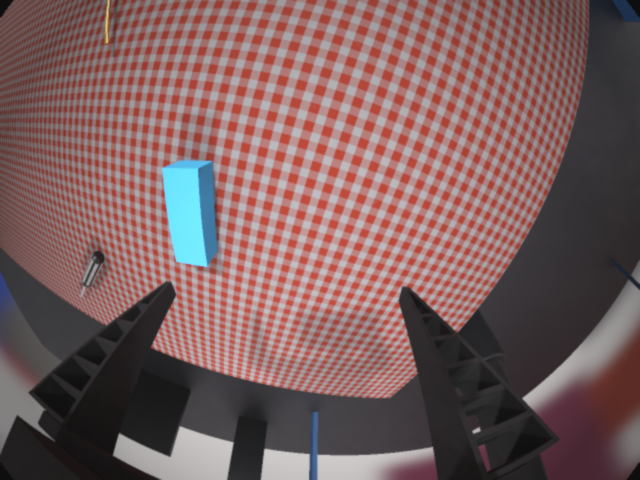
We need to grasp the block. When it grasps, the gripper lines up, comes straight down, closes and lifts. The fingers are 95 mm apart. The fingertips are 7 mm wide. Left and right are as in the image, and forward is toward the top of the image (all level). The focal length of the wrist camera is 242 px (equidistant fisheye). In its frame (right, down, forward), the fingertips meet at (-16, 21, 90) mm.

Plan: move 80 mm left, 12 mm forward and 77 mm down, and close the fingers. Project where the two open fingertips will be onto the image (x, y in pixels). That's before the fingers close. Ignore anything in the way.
(138, 206) and (246, 199)

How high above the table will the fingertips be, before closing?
16 mm

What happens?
It's held firmly, and lifts cleanly.

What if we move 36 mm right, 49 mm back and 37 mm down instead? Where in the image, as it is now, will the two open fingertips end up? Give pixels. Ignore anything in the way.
(277, 313) and (422, 310)

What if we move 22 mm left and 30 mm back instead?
(161, 327) and (341, 342)

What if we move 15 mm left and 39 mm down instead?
(184, 243) and (351, 244)

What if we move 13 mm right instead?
(197, 290) and (428, 292)
